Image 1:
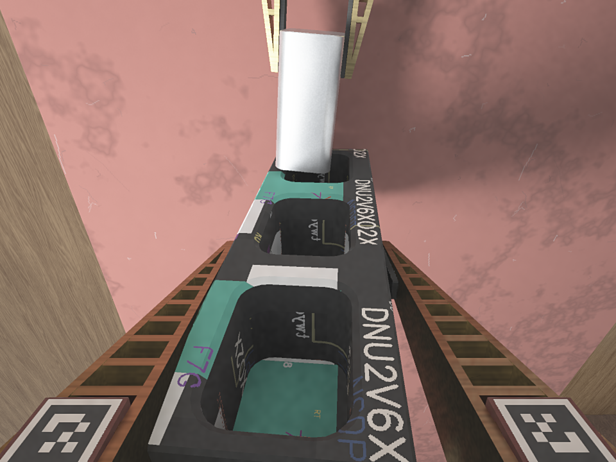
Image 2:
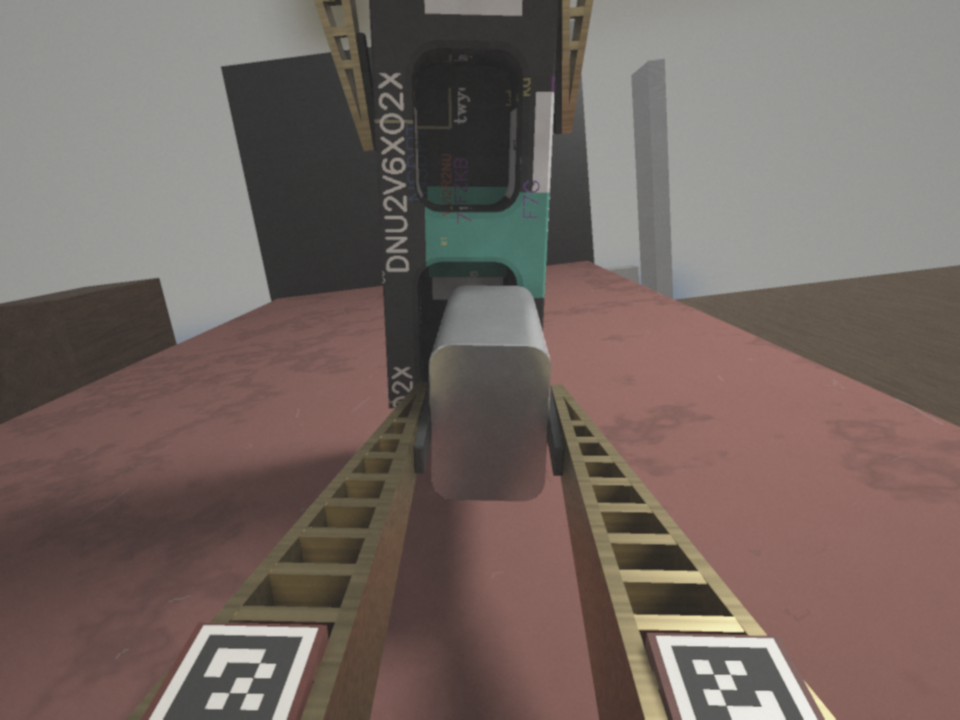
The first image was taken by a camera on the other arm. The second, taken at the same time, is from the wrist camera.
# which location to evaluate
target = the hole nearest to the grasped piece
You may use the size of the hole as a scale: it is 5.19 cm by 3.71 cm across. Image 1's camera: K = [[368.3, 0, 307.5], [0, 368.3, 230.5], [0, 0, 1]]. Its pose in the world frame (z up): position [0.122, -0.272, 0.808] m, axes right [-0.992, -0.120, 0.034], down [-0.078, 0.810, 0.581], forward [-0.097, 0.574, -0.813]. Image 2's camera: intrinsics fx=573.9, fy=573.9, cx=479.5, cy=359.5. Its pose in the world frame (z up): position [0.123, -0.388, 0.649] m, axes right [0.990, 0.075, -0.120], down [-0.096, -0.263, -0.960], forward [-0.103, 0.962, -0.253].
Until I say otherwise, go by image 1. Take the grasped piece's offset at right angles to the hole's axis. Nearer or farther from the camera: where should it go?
nearer

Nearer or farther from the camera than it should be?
farther

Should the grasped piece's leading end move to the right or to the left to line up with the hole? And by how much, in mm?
Right, 7.9 mm

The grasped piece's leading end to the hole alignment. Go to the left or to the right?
Right

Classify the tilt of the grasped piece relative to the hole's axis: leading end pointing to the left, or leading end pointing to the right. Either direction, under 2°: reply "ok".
Left

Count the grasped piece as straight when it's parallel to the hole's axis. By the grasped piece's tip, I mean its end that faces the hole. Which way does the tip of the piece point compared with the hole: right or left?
Left

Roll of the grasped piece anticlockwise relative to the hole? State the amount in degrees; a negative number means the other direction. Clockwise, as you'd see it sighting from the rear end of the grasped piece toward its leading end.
0
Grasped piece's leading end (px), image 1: (305, 158)
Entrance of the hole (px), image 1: (318, 164)
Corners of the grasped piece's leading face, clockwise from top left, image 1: (285, 144), (332, 149), (329, 174), (273, 169)
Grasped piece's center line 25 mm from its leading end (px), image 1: (308, 117)
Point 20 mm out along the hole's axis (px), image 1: (318, 131)
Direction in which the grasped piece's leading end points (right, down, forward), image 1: [-0.07, 0.86, 0.51]
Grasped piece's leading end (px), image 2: (490, 345)
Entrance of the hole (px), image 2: (467, 331)
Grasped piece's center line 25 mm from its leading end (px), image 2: (490, 369)
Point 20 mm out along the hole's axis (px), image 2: (470, 347)
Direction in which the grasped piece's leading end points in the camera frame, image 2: [0.02, -0.34, 0.94]
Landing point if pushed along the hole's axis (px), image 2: (489, 344)
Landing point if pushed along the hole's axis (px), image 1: (305, 161)

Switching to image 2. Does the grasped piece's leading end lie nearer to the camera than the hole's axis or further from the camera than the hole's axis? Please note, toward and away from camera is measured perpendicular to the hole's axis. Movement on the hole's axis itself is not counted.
Further

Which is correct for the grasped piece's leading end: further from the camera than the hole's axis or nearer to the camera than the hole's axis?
Further
